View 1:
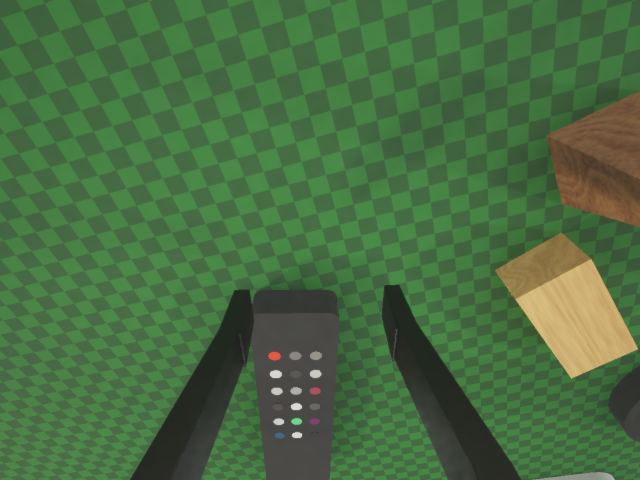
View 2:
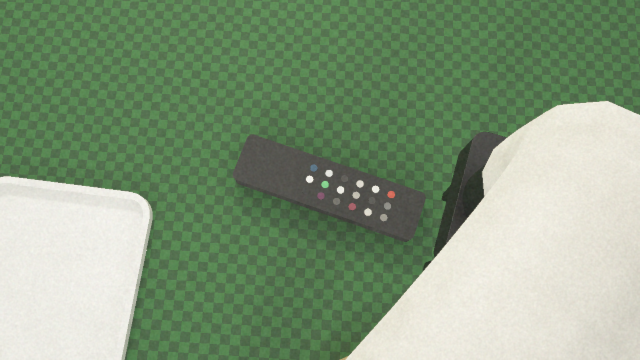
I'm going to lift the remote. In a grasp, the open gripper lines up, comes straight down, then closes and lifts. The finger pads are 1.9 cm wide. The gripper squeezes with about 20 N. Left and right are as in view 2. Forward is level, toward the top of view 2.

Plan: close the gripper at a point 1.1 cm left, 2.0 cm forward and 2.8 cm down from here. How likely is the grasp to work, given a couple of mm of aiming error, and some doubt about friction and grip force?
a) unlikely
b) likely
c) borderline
c
